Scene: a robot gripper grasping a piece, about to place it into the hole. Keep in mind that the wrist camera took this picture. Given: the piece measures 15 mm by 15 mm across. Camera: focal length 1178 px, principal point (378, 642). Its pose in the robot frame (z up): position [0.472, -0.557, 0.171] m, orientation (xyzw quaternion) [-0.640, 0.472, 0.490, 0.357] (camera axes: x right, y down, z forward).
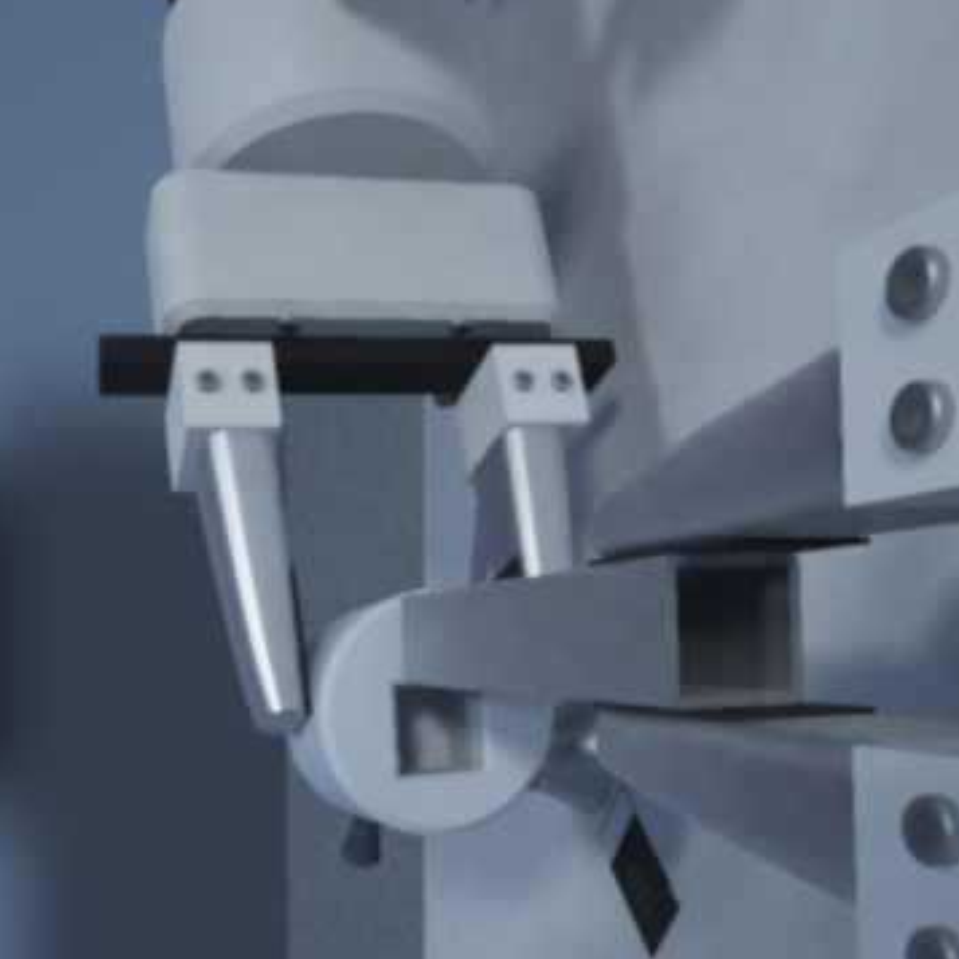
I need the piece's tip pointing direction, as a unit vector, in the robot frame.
[-0.31, 0.95, 0.00]
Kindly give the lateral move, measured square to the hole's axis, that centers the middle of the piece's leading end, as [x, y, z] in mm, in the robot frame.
[-14.2, -5.5, -0.2]
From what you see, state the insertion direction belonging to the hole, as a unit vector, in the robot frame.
[-0.36, 0.93, 0.00]
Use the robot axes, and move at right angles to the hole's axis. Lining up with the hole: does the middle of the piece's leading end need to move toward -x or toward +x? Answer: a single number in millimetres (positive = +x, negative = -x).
-14.2
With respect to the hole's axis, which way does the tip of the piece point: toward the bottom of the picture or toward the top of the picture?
Up
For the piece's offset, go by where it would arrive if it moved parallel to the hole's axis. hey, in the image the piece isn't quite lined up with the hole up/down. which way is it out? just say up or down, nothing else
up
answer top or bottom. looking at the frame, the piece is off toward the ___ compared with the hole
top
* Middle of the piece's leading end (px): (444, 638)
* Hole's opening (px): (442, 728)
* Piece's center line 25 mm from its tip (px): (498, 637)
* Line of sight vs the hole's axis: 18.4 deg
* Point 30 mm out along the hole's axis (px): (506, 730)
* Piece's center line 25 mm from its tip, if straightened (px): (497, 627)
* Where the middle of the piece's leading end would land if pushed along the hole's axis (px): (438, 639)
